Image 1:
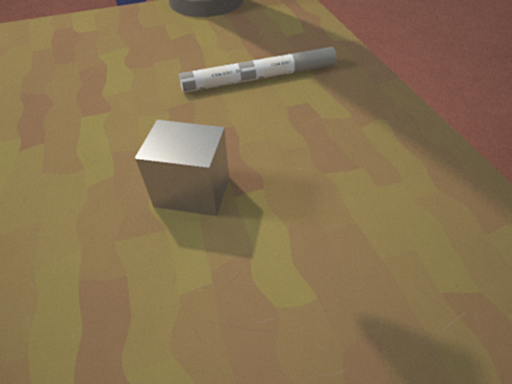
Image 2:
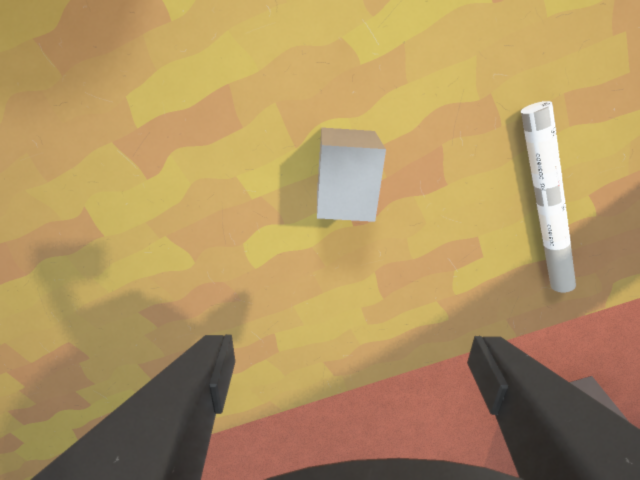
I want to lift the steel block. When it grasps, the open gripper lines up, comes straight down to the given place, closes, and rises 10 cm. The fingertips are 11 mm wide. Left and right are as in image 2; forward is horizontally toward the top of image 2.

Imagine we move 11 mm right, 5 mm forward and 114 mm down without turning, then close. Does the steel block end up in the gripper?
No.

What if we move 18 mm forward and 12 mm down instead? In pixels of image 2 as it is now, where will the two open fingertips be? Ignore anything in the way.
[235, 269] and [466, 270]
